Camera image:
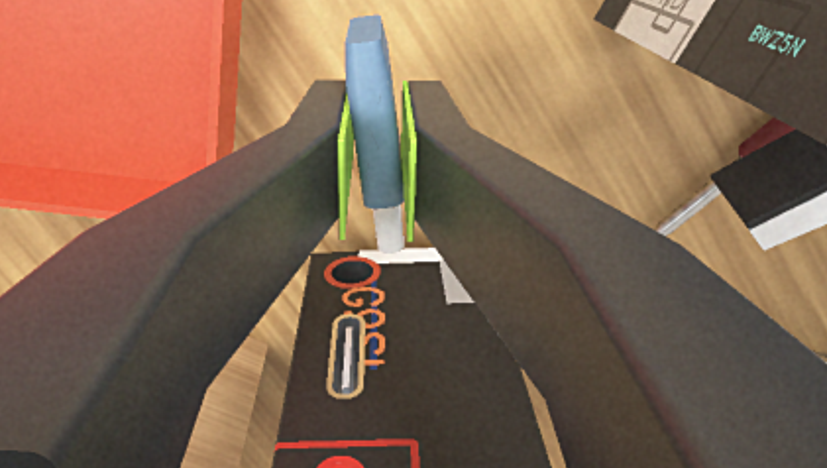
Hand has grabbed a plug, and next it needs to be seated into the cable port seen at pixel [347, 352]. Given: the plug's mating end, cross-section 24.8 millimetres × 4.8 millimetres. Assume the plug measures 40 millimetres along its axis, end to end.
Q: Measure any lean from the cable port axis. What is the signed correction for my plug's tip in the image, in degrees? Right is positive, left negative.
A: -4.1°
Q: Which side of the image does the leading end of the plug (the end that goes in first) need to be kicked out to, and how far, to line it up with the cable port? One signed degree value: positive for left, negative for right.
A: 4.1°
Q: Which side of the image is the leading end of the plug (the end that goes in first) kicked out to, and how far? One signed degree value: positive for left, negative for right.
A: -4.1°
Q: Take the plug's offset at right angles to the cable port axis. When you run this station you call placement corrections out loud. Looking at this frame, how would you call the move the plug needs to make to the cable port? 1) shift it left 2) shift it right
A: 1
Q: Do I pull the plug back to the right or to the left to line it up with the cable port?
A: left
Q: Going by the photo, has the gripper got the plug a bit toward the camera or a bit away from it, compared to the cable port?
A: A bit toward the camera, 6.0 mm.
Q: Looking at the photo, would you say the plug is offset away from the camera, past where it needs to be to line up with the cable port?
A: No
